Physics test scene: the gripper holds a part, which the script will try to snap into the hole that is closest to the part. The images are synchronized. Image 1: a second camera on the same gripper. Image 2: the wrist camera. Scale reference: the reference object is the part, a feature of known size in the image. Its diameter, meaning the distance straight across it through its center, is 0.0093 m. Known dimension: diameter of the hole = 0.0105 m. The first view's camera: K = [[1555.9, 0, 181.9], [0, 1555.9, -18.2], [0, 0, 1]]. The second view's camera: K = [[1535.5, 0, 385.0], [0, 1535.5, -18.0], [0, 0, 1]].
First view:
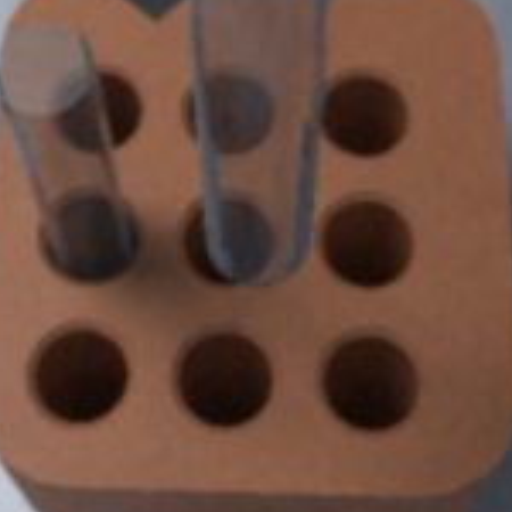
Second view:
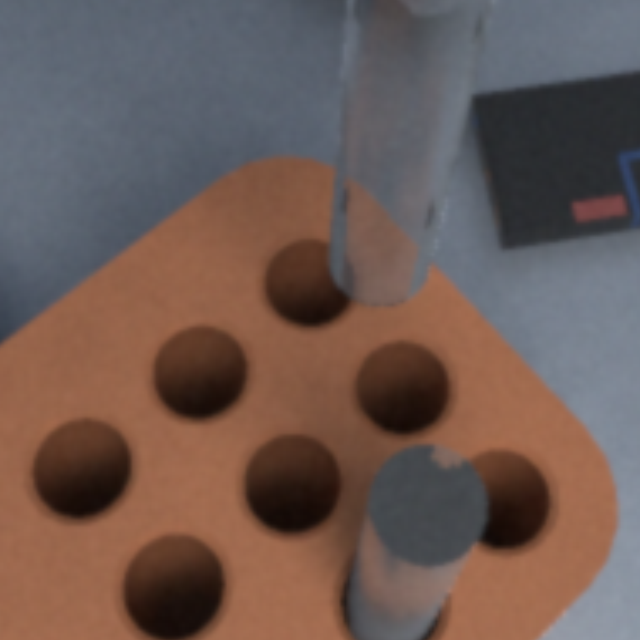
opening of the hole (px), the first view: (225, 377)
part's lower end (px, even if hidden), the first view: (258, 239)
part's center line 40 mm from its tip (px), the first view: (258, 42)
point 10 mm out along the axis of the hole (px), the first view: (223, 352)
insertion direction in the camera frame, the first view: [0.04, 0.48, 0.88]
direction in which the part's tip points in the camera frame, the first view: [0.04, 0.48, 0.88]
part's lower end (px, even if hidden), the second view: (379, 260)
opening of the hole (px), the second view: (403, 384)
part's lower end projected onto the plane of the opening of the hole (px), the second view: (361, 378)
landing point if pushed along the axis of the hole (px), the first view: (258, 349)
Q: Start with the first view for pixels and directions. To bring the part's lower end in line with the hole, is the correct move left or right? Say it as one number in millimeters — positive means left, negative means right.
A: 3.7
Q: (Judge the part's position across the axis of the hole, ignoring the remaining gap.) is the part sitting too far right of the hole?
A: yes
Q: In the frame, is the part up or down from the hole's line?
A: It's up from the line in the frame.
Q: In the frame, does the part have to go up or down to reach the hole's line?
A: It has to go down in the frame.
